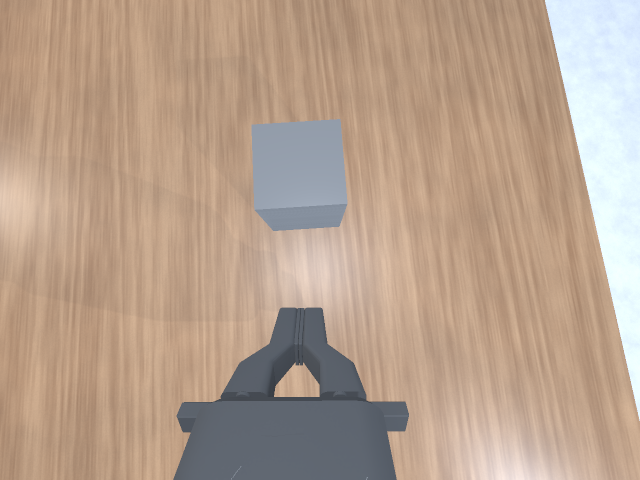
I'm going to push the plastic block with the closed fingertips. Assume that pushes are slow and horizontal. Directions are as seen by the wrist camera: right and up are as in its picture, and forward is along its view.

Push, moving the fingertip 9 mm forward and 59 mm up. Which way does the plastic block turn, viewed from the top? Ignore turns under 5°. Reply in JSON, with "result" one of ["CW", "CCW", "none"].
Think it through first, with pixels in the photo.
The push goes from (301, 318) to (302, 211).
In the photo, it goes mostly up.
The center of mass is at (302, 183). Projected to the push's height, it's at (303, 191).
The push's line passes through the center of mass.
Pushing up, through the center of mass, slides it with almost no turn.
Answer: {"result": "none"}

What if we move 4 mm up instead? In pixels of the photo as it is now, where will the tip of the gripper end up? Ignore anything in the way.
(301, 310)

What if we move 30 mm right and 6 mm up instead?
(355, 307)

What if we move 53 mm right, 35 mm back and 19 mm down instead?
(420, 385)

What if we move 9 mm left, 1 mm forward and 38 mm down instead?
(285, 387)
